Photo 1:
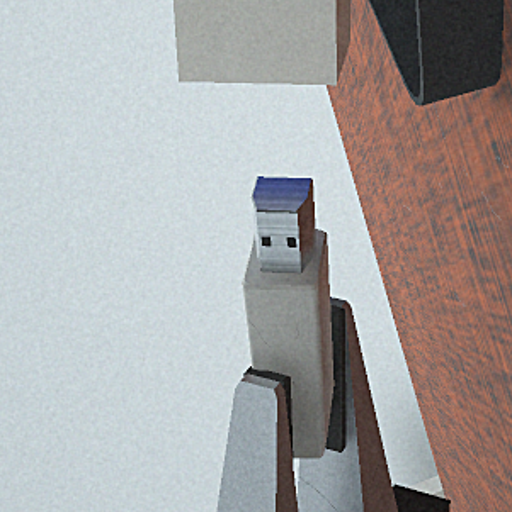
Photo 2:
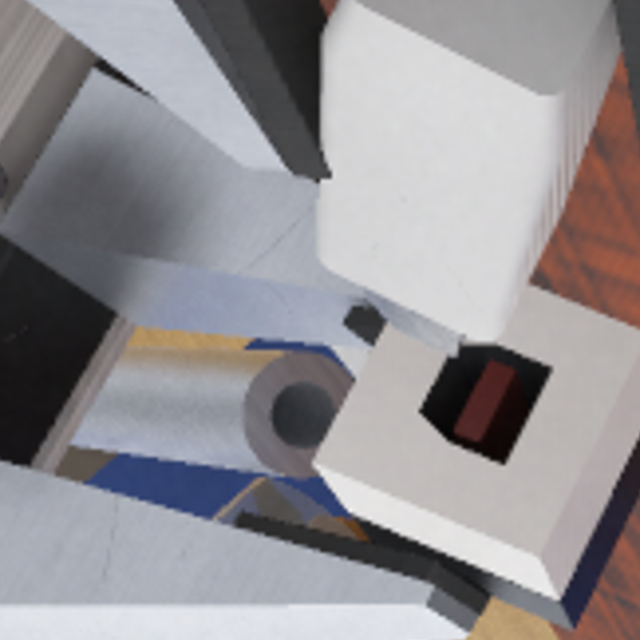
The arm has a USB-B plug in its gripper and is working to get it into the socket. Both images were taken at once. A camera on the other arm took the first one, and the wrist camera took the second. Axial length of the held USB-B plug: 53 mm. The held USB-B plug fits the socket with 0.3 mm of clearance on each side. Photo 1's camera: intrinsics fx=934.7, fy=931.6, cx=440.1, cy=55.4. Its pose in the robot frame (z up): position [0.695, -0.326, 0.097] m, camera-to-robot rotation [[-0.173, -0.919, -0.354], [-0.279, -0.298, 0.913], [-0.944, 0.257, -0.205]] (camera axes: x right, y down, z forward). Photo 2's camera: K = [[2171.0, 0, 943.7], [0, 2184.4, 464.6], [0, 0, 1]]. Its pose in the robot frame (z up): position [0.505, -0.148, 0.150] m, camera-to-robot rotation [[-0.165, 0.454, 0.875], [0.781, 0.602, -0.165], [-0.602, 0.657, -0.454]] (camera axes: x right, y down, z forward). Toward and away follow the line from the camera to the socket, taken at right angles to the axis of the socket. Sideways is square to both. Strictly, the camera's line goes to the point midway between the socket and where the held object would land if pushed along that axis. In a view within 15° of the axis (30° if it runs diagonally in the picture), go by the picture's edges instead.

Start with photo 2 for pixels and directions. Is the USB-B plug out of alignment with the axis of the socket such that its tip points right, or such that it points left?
Left

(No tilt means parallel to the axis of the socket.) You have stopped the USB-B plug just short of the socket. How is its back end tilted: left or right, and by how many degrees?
Right, 9.1°

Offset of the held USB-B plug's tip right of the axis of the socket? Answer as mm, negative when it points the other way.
0

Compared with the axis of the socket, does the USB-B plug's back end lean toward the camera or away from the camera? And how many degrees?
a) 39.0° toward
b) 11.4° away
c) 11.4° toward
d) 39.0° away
c

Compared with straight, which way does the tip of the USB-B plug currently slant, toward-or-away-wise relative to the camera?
Away from the camera

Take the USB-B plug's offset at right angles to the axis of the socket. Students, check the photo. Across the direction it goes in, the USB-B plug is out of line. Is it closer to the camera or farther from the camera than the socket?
Farther
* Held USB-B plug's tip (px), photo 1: (280, 193)
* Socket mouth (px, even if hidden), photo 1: (270, 59)
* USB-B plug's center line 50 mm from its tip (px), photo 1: (298, 418)
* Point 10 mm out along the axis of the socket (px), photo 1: (273, 128)
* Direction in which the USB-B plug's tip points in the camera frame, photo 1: [0.03, -0.84, -0.54]
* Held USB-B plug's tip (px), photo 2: (431, 284)
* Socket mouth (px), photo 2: (482, 397)
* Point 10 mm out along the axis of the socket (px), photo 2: (461, 350)
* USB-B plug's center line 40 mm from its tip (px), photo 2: (474, 71)
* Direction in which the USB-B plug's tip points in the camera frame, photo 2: [-0.28, 0.19, 0.94]
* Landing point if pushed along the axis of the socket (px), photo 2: (475, 381)
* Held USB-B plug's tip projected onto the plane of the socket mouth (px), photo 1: (276, 62)
